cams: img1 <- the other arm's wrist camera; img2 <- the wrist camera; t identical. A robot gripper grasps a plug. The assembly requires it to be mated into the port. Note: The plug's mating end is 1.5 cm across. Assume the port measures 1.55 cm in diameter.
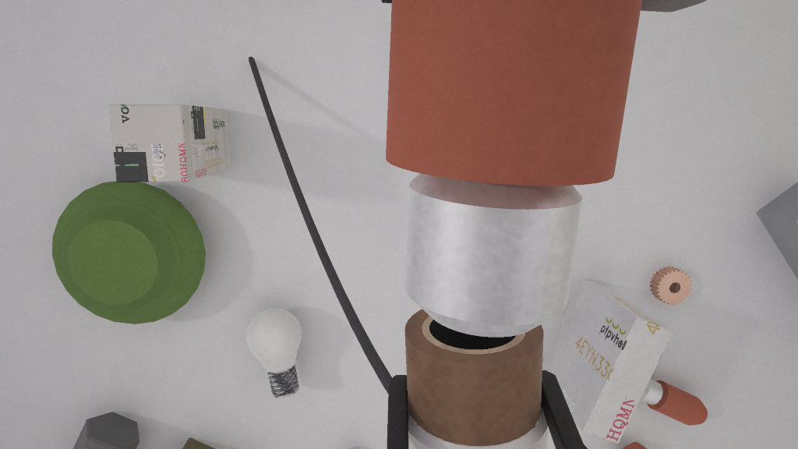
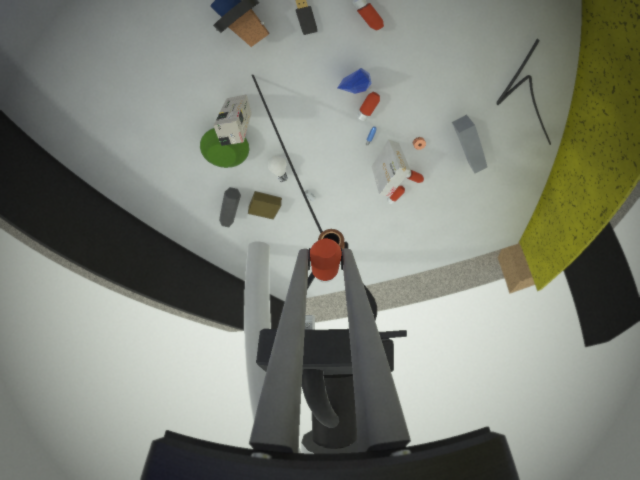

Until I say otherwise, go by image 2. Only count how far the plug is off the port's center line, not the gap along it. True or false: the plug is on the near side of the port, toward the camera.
True

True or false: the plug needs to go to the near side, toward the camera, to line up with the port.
False

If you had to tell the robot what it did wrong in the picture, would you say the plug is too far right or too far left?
I'd say it's too far left.

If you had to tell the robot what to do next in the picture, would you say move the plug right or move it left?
I'd say move it right.

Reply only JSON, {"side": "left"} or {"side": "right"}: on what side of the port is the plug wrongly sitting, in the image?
{"side": "left"}

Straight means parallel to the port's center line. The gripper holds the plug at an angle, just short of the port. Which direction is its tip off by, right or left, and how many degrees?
Left, 5 degrees

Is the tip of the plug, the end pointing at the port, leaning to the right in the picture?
No

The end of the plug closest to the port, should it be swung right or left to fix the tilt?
It should be swung right.
